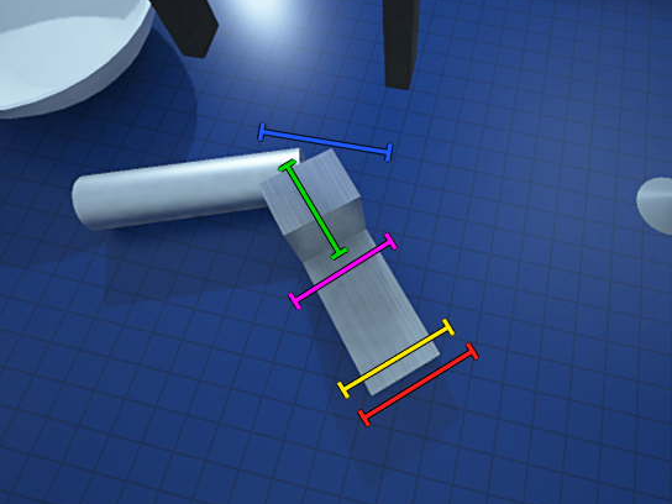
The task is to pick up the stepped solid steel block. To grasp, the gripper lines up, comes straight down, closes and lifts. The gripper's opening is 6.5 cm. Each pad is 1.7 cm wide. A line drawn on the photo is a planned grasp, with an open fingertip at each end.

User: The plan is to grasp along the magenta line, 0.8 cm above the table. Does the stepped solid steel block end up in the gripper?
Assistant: Yes
